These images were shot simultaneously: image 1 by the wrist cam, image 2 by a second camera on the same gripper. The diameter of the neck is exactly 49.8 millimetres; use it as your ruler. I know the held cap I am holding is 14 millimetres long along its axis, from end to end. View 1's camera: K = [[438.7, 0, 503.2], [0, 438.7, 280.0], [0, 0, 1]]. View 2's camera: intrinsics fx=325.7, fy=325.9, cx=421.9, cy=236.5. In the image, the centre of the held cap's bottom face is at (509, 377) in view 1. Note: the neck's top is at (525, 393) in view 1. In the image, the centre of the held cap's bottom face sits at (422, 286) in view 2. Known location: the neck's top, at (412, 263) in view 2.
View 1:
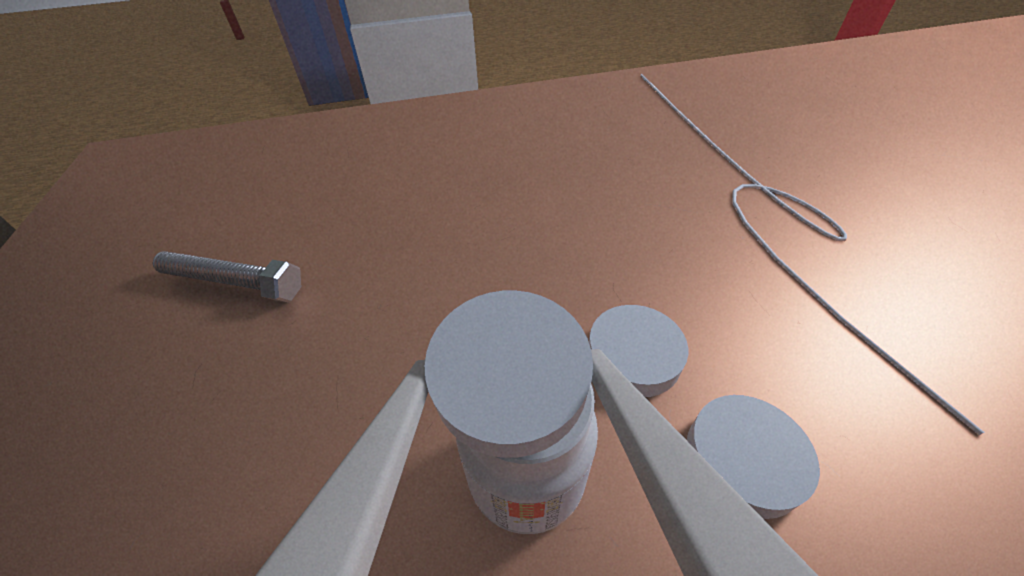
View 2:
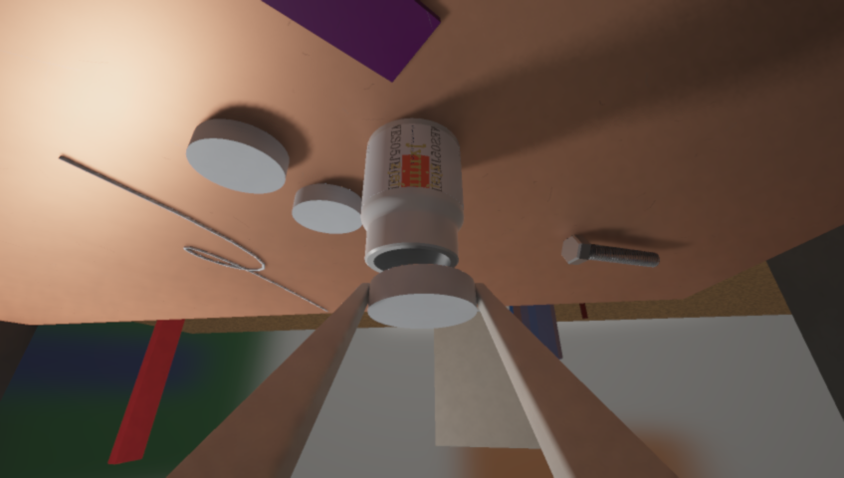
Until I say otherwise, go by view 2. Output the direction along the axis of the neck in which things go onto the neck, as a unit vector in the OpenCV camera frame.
[0.00, -0.90, 0.43]
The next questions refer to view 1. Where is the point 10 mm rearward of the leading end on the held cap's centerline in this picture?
(508, 364)
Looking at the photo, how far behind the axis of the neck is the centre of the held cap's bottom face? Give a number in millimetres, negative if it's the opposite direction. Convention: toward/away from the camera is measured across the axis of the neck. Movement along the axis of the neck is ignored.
0
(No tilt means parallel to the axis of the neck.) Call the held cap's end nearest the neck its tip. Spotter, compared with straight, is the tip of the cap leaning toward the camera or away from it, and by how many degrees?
Away from the camera, 6°
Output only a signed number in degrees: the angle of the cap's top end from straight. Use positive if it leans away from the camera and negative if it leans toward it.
-6
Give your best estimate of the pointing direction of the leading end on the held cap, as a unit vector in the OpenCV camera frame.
[0.04, 0.60, 0.80]
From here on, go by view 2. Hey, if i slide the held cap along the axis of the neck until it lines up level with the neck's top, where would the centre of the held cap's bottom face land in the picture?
(422, 263)
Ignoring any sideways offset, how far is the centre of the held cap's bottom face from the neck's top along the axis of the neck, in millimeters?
13 mm
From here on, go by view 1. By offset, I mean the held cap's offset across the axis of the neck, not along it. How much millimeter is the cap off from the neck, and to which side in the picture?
5 mm to the left
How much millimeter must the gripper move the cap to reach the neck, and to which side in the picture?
5 mm to the right
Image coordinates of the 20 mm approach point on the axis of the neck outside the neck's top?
(525, 364)
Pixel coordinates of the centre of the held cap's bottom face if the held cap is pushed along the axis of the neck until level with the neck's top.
(510, 395)
